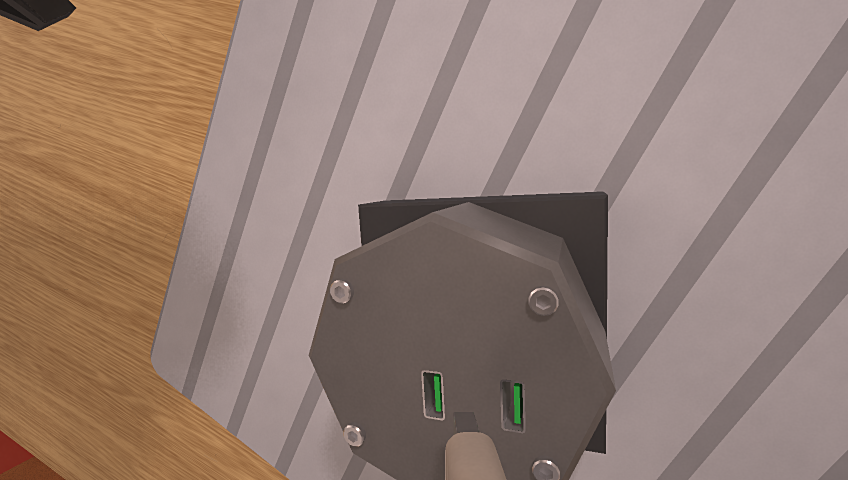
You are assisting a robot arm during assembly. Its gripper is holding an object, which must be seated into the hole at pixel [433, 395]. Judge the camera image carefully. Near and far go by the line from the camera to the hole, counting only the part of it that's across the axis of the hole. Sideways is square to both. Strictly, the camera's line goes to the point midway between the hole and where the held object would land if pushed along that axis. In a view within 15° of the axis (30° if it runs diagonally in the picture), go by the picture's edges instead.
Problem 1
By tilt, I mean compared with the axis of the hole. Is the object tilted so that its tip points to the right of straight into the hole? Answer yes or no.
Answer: no
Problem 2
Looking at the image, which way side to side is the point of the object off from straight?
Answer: Left
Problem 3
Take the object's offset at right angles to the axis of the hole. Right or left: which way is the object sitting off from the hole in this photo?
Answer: right
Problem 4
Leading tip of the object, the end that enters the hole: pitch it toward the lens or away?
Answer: Toward the lens
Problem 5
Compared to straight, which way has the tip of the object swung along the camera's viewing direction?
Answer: Away from the camera
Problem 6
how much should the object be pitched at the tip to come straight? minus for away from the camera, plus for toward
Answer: +17°
